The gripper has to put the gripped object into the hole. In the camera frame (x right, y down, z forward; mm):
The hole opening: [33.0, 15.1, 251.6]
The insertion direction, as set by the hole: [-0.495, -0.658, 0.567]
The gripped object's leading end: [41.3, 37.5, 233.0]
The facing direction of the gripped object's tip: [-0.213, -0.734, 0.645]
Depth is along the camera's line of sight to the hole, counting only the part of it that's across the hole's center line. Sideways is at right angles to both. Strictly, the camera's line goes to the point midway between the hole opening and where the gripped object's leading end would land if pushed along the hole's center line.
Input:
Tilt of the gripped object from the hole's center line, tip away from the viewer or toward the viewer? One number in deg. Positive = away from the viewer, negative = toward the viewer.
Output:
8
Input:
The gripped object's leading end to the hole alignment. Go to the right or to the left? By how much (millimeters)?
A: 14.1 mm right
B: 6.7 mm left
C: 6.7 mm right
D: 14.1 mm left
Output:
C
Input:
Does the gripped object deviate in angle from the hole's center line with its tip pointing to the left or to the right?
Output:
Right
